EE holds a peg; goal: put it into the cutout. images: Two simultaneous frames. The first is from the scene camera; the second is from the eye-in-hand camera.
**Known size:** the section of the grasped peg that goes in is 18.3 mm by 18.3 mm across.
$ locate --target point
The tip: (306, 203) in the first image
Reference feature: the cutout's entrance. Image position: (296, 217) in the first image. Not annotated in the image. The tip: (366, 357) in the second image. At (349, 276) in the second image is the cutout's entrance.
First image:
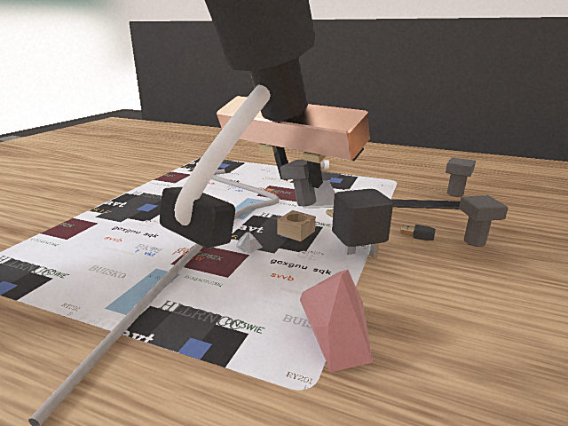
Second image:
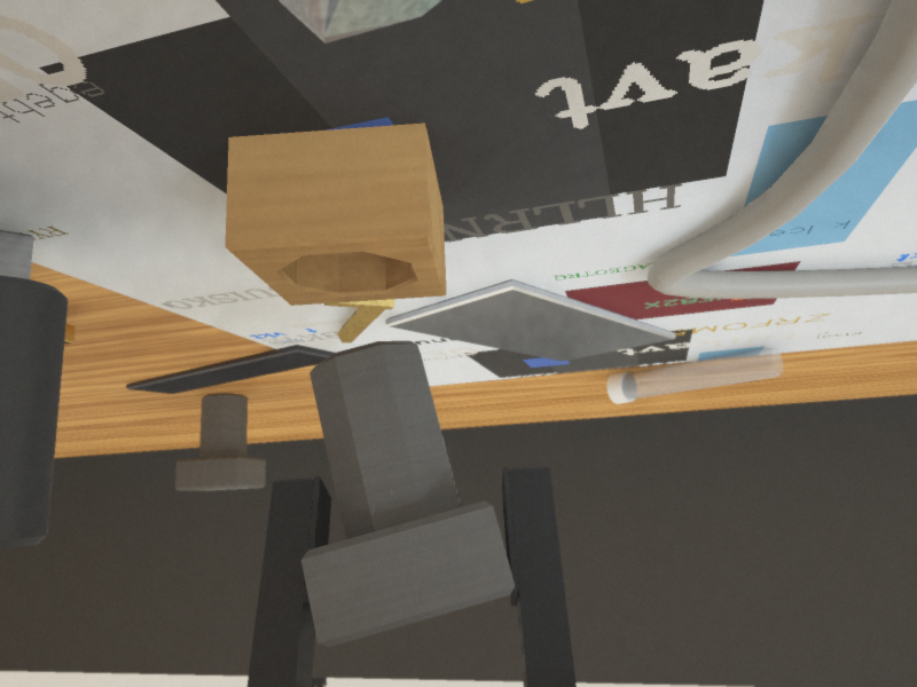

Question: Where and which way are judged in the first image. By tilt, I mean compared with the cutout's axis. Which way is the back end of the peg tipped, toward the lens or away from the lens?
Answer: Away from the lens
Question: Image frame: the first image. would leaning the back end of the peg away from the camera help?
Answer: no
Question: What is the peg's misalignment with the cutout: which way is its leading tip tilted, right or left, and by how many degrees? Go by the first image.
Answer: Right, 11.1 degrees
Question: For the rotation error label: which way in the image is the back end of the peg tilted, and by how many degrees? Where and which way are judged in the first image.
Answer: Left, 11.1°
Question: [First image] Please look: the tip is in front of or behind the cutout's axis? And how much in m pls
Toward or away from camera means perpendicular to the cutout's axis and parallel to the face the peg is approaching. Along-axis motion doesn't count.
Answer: 0.0136 m behind
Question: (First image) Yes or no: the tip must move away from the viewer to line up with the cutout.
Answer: No
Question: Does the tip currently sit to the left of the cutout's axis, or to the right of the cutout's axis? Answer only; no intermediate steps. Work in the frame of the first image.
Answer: Right
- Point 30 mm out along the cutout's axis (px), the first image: (297, 188)
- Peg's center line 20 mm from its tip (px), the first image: (303, 184)
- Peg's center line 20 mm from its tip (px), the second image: (393, 472)
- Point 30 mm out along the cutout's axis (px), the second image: (351, 481)
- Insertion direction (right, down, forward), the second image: [-0.05, -0.97, 0.22]
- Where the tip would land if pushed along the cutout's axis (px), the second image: (365, 306)
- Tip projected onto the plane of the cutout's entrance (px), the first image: (306, 212)
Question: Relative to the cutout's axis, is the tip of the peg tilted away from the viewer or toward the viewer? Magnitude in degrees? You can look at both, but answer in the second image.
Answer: 3.3° away
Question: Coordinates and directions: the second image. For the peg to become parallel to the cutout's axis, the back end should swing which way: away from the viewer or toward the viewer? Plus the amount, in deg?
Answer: 3.3° away
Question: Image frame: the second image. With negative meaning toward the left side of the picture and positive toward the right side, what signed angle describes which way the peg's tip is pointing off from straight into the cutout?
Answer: -12.2°
